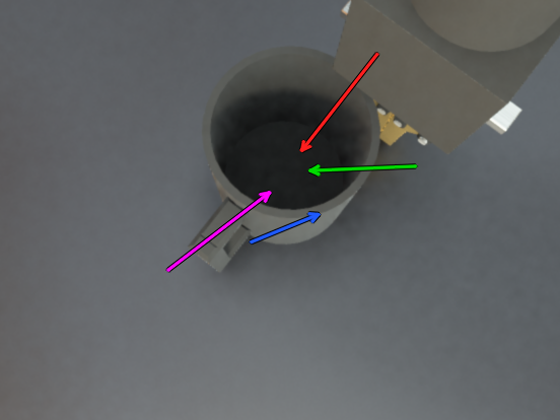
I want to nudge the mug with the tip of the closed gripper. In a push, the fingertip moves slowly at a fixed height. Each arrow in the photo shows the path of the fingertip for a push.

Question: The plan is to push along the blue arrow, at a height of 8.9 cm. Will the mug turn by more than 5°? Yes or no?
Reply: Yes
